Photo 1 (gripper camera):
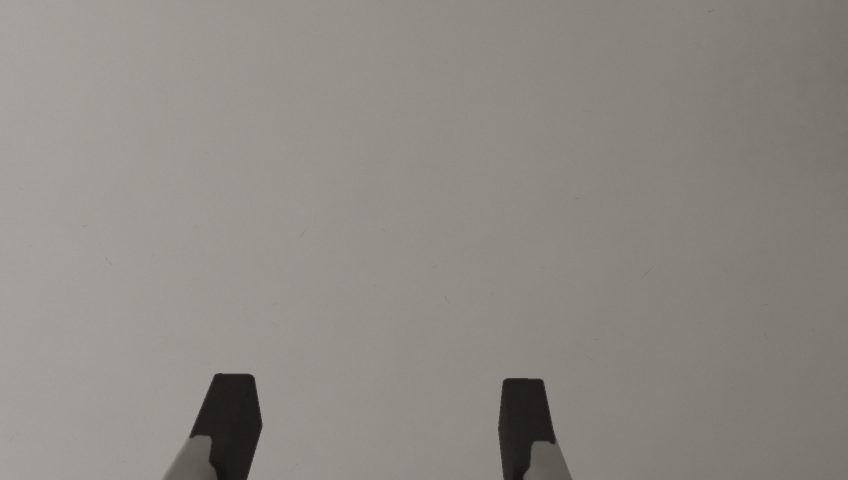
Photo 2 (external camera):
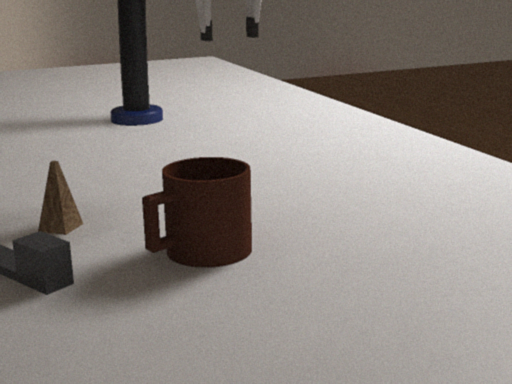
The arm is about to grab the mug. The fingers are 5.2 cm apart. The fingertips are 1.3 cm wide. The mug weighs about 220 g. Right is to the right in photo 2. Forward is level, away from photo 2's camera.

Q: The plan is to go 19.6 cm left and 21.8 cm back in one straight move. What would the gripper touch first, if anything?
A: Nothing
